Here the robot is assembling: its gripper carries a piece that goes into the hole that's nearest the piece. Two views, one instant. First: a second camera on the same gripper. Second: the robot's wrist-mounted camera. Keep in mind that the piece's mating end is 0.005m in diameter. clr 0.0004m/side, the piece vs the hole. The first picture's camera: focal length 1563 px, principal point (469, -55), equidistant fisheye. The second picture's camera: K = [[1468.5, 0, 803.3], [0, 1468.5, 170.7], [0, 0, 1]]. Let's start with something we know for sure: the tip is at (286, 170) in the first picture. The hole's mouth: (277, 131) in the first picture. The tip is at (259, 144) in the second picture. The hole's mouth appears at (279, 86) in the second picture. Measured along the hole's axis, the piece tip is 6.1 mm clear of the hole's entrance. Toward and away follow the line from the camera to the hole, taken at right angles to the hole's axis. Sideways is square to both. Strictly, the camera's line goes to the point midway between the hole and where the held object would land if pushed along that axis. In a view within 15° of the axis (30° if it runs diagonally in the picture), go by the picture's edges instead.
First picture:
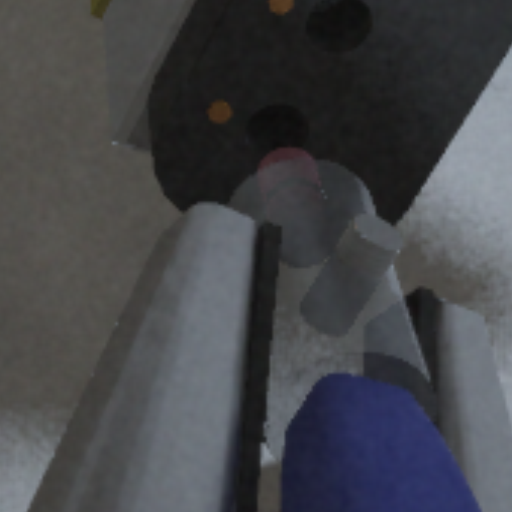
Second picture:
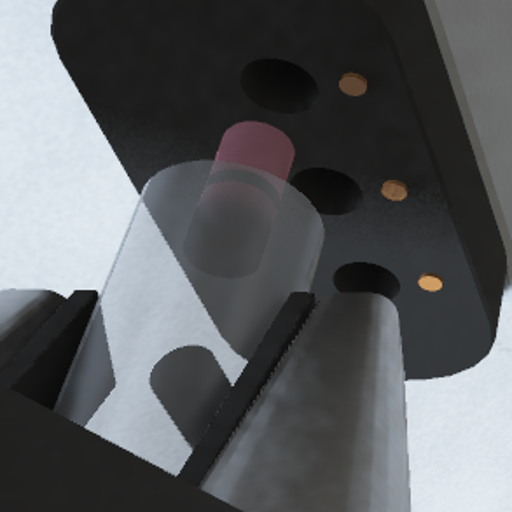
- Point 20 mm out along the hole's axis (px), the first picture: (311, 269)
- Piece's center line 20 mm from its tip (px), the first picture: (323, 319)
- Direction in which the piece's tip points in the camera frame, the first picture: [-0.23, -0.44, 0.87]
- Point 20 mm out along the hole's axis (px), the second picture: (207, 295)
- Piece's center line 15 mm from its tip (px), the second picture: (203, 308)
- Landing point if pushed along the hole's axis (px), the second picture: (279, 86)
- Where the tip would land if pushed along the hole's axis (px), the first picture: (277, 131)
